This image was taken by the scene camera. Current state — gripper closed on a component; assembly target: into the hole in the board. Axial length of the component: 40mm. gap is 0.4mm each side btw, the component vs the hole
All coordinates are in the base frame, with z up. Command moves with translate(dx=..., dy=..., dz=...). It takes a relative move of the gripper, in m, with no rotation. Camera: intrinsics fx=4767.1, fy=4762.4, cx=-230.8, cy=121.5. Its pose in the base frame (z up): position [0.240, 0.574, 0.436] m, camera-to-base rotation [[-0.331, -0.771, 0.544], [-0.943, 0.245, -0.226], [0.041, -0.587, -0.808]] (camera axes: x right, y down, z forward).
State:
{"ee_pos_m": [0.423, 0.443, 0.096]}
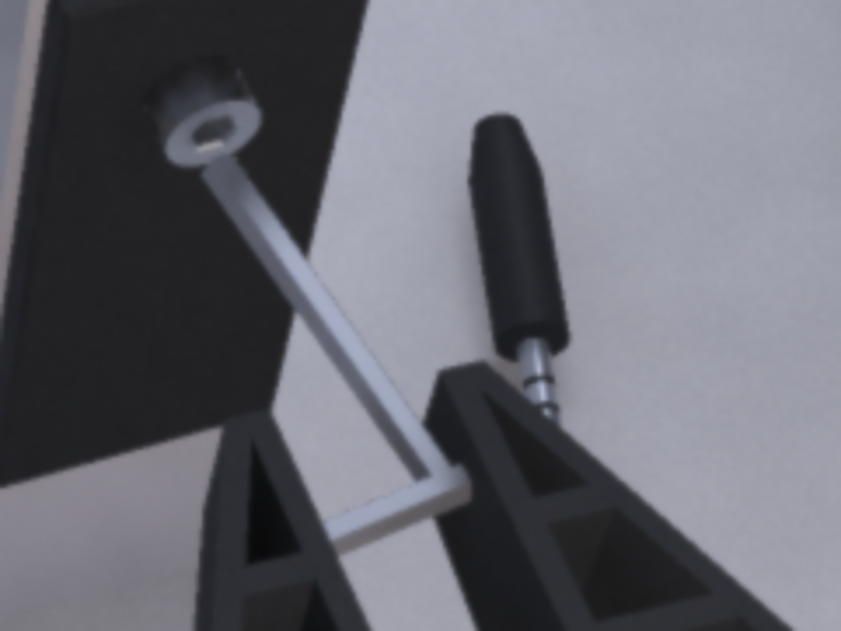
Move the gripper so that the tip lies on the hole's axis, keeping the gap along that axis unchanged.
translate(dx=0.000, dy=0.000, dz=0.002)
